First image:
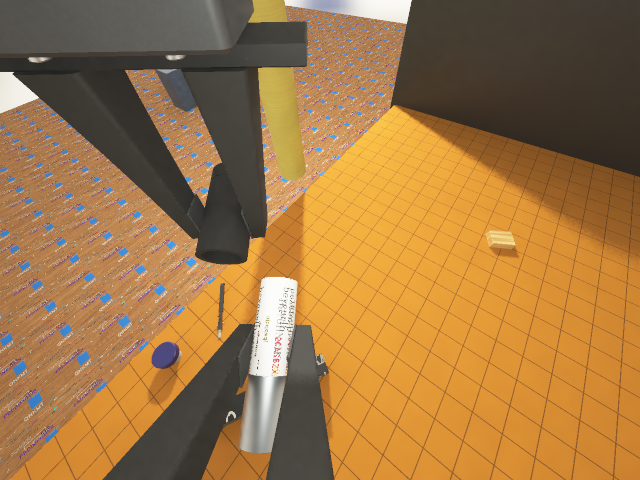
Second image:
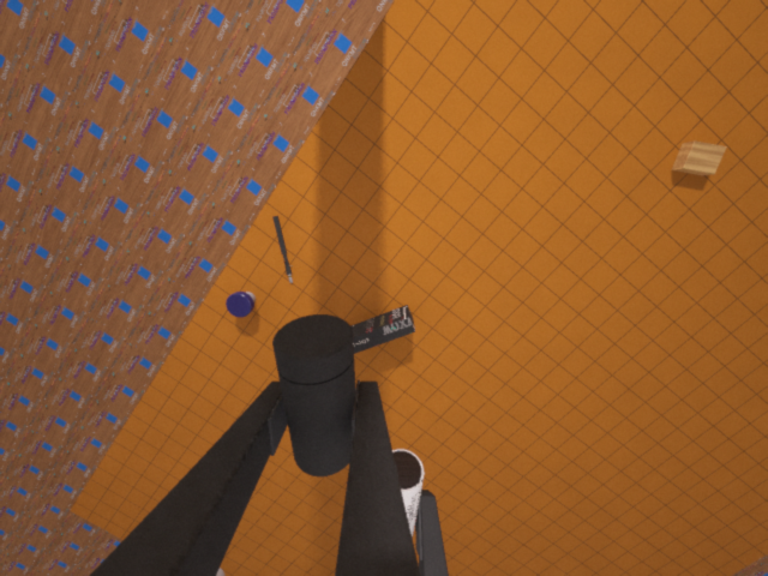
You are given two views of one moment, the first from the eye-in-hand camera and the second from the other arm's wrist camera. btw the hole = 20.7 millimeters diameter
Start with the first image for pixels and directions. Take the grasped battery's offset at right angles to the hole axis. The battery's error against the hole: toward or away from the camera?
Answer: Toward

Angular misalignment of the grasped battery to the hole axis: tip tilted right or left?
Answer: Right

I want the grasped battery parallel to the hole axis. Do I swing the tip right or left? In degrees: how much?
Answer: 3° left

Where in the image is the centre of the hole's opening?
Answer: (222,257)

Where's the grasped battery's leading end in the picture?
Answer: (279,281)

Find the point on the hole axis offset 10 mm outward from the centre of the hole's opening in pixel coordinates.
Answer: (219,275)

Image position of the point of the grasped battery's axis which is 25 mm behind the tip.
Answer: (273,334)

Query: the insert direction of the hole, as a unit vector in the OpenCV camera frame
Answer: [-0.01, -0.91, 0.41]

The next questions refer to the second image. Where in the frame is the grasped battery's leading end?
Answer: (402,468)

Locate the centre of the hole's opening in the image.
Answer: (326,443)

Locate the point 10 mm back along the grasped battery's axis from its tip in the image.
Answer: (400,483)

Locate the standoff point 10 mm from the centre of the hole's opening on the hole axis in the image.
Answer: (328,459)

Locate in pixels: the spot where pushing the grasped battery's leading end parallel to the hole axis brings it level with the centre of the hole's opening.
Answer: (403,447)

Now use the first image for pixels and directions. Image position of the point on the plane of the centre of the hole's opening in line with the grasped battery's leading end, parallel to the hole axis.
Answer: (281,255)
